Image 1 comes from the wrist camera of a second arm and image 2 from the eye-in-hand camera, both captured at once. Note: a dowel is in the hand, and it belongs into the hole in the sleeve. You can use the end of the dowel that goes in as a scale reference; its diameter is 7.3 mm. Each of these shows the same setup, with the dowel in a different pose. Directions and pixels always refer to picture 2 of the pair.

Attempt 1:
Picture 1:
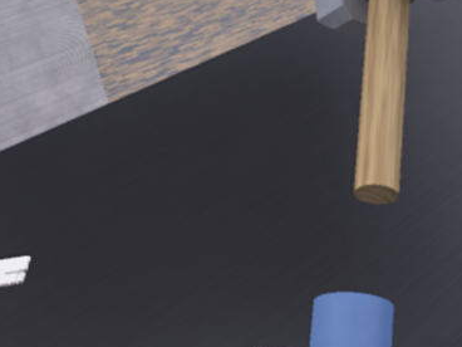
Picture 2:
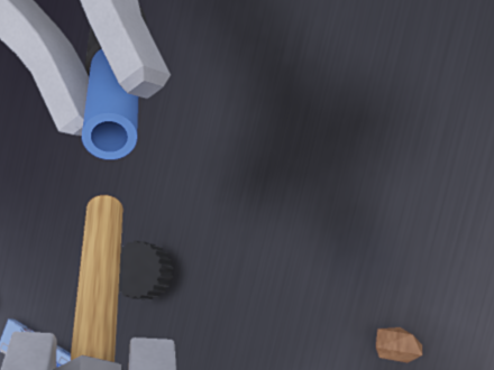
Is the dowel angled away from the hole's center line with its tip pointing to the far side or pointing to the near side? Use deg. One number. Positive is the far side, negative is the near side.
0
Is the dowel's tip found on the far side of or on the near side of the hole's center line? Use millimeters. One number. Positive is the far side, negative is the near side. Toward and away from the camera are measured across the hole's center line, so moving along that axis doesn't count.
3.5
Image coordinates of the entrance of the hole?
(109, 136)

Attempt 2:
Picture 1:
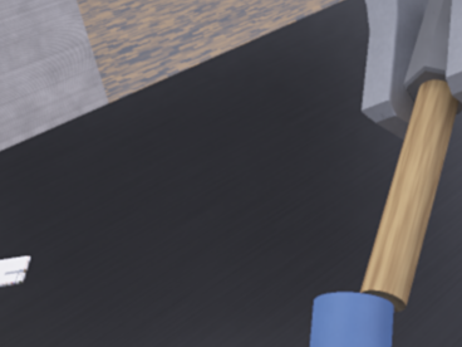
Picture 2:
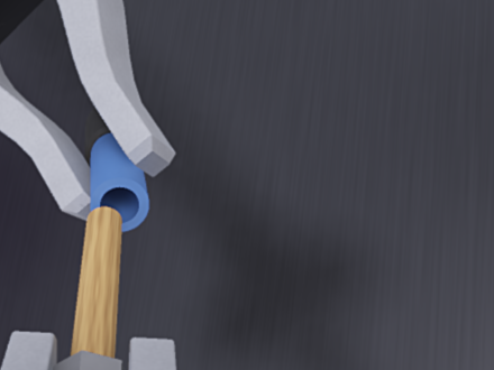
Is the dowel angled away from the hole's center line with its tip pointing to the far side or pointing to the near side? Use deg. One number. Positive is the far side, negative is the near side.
-12
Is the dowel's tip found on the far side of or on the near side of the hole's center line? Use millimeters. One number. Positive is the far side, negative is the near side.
2.9
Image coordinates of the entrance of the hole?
(119, 205)
